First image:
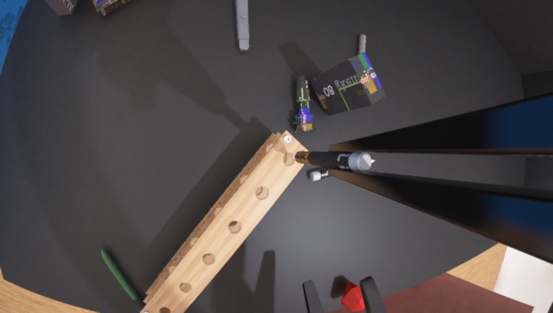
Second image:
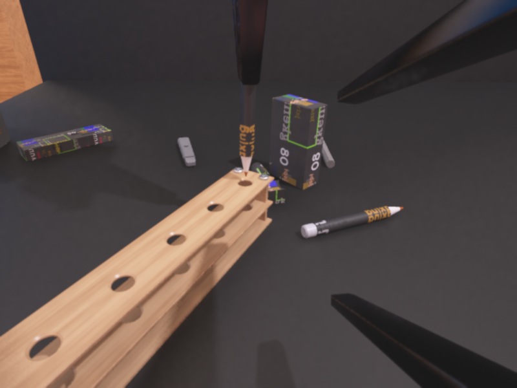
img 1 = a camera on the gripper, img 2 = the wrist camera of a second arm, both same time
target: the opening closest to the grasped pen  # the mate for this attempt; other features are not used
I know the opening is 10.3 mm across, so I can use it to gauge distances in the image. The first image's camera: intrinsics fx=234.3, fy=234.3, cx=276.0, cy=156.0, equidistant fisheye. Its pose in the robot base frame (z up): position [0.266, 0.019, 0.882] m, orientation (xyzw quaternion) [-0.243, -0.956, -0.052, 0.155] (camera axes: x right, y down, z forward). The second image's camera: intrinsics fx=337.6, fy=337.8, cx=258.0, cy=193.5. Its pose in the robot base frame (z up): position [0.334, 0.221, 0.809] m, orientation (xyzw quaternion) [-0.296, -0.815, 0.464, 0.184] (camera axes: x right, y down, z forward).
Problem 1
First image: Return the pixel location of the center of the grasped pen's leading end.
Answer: (291, 156)

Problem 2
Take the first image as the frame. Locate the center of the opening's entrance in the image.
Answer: (289, 159)

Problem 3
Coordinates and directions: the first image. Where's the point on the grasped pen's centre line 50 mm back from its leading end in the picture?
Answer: (322, 158)

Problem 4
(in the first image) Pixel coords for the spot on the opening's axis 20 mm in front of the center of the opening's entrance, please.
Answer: (298, 159)

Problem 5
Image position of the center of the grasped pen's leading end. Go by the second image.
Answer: (245, 176)

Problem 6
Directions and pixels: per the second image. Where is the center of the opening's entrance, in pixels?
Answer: (245, 182)

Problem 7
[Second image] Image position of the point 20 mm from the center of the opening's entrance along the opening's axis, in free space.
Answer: (245, 155)

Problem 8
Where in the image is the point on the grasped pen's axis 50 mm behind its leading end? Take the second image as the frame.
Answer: (247, 104)

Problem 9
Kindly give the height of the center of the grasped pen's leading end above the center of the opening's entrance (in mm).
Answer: 3.3 mm

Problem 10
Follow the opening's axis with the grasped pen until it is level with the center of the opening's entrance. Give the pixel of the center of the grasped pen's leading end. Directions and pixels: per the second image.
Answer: (245, 180)

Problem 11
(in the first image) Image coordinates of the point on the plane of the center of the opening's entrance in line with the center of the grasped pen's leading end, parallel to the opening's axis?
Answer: (290, 156)

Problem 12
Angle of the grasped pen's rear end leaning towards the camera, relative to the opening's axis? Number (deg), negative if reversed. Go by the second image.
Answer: 0

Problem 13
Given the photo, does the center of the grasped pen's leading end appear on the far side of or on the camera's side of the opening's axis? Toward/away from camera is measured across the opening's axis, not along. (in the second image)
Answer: Far side

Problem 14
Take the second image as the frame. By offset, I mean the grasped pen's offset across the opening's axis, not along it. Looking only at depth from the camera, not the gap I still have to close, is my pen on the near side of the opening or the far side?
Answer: It's on the far side.

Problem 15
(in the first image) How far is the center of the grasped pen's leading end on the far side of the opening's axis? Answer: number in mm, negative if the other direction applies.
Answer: 0.8
